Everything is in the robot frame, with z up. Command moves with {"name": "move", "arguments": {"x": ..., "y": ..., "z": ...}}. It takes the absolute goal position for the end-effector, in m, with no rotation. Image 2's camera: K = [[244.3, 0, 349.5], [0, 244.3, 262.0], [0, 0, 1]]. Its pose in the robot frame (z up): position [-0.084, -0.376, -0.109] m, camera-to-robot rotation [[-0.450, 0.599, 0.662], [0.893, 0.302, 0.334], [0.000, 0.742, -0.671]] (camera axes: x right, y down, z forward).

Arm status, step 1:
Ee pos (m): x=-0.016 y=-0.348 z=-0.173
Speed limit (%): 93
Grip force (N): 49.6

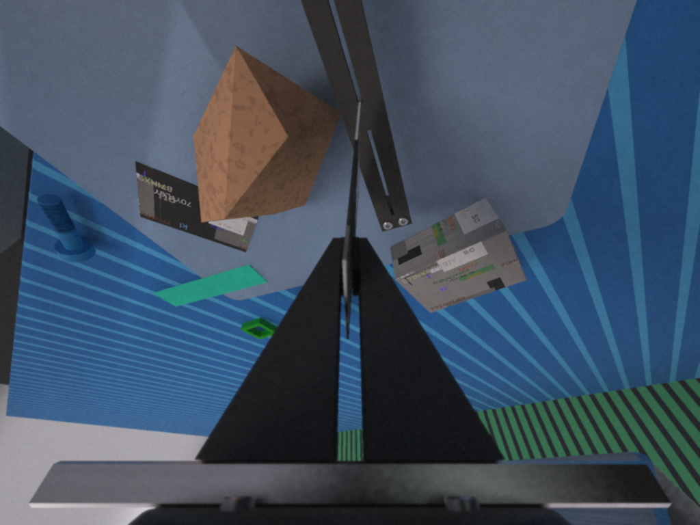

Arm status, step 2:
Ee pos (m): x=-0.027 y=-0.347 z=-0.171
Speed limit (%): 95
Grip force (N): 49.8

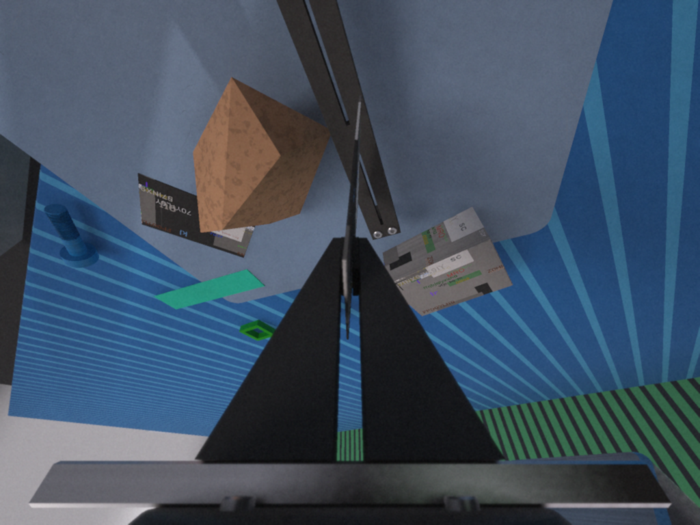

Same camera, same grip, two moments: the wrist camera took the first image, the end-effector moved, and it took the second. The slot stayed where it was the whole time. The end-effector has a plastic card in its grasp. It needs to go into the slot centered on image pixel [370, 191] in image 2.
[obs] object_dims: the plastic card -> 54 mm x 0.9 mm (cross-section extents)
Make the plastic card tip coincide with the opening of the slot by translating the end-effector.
{"name": "move", "arguments": {"x": -0.007, "y": -0.328, "z": -0.180}}
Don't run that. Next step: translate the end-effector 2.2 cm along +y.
{"name": "move", "arguments": {"x": -0.027, "y": -0.325, "z": -0.171}}
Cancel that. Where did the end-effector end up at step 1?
x=-0.016 y=-0.348 z=-0.173
